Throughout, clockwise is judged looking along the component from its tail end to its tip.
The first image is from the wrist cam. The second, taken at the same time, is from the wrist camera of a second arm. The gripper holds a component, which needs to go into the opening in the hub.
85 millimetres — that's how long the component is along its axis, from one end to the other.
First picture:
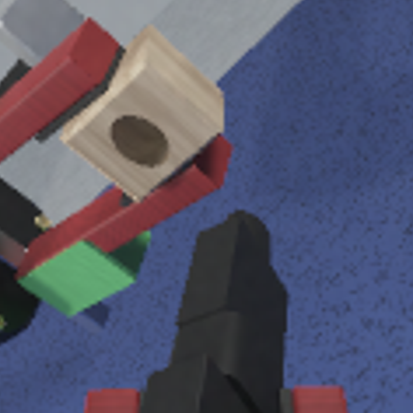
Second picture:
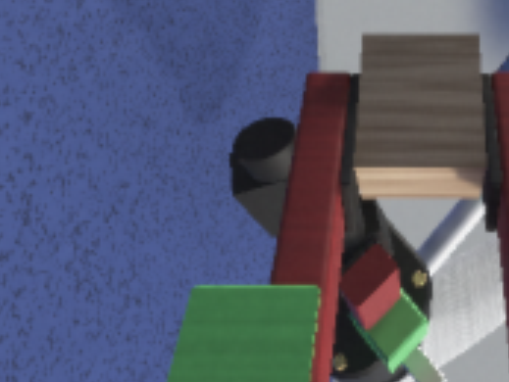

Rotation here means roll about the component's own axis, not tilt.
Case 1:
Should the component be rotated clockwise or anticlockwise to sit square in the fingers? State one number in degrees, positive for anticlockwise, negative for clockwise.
-29
